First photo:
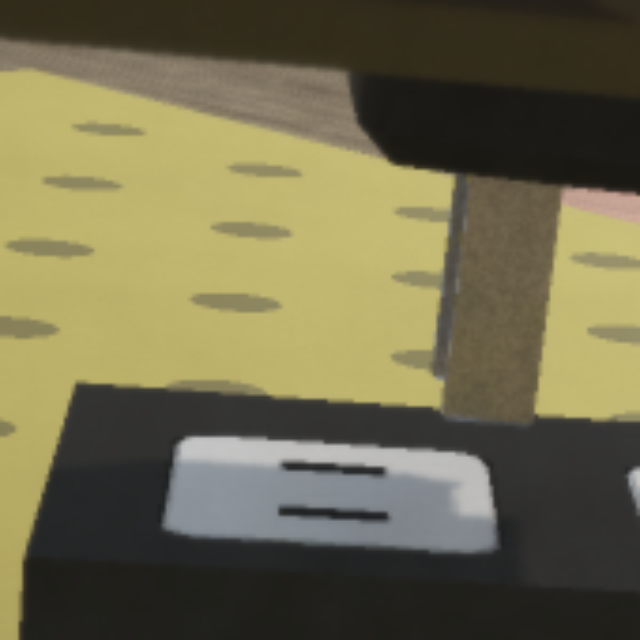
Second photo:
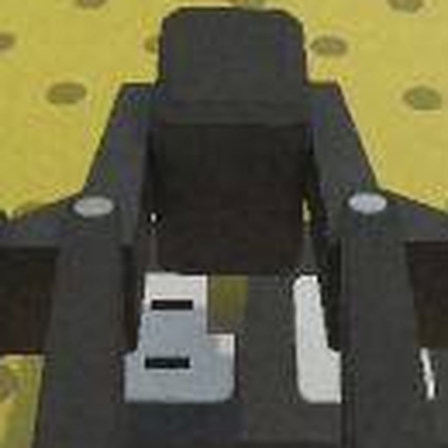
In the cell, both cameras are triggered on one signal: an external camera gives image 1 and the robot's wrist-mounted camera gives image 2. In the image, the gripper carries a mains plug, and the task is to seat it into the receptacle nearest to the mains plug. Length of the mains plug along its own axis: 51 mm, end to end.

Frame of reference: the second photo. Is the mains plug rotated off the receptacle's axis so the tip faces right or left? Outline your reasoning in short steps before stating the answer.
Tip at [224, 302]
50 mm back along its center line: [232, 57]
If it were straight, that would be at [221, 59]
The difference has a component of 11.7 px right
At about 6.72 px/mm, that's 11.7 / 6.72 = 1.7 mm
Its top leans asin(1.7 / 50) = 2° that way, so its tip points left
=> left

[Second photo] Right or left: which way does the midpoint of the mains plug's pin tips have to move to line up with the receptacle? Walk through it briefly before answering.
Tip at [224, 302], receptacle at [169, 332]
Gap along the axis ≈ 7.3 mm
Pushed straight in, it lands at [225, 333]
Its miss has a component of 55.9 px right
Scale that way ≈ 5.81 px/mm
Offset = 55.9 / 5.81 = 9.6 mm
=> left
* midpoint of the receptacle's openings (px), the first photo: [333, 490]
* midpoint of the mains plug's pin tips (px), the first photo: [480, 401]
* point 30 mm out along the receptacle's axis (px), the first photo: [366, 74]
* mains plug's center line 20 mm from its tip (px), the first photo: [514, 127]
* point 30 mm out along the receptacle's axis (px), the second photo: [163, 199]
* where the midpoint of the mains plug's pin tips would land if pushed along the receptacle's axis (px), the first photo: [471, 499]
